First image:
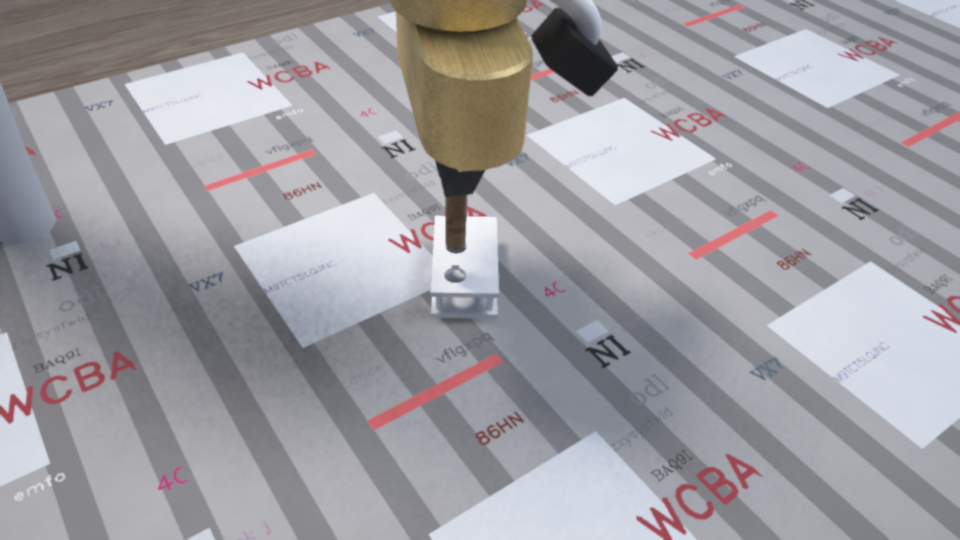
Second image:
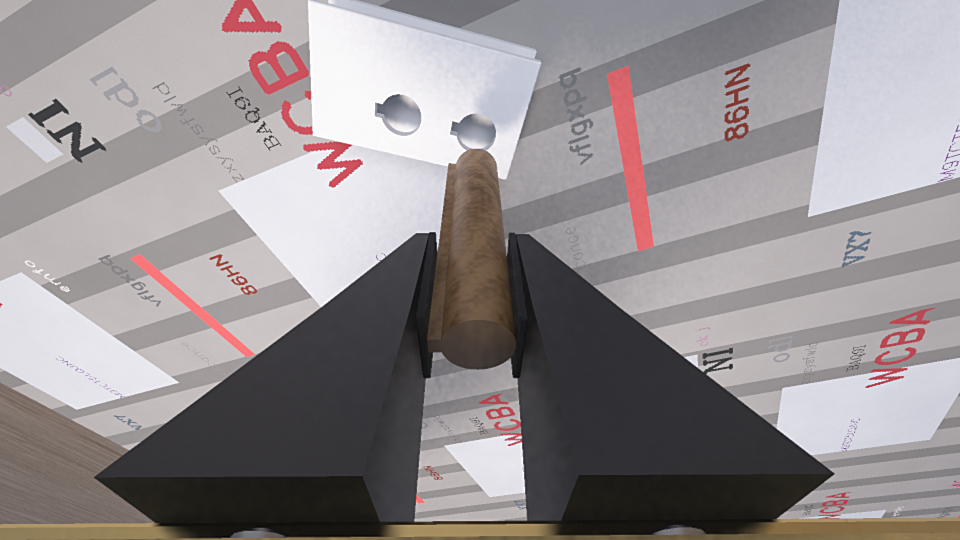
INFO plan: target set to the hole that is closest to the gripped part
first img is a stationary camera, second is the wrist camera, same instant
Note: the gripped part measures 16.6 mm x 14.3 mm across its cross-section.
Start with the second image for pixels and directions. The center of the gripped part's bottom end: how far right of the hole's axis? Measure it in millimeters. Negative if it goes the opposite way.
+1.2
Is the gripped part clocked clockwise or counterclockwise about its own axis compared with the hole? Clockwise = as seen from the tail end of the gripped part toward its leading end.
Counterclockwise
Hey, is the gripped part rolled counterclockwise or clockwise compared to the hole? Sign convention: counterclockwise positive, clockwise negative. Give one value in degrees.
+12
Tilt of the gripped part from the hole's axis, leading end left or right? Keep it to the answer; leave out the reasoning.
Left
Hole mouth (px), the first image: [455, 275]
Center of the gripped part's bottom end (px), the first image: [455, 242]
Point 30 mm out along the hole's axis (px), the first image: [455, 243]
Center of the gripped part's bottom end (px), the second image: [476, 168]
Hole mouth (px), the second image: [476, 133]
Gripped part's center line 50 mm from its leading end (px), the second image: [477, 257]
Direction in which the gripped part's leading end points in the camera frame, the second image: [-0.01, -0.63, 0.78]
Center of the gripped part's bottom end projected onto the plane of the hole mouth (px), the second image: [479, 134]
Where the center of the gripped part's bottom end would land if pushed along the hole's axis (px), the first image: [455, 276]
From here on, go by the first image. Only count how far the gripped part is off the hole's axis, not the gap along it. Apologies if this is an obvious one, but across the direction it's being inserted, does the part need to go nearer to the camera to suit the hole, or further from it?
further
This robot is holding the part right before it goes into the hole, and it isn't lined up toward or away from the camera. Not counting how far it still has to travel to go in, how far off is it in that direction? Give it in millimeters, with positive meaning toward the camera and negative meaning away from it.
+1.2 mm
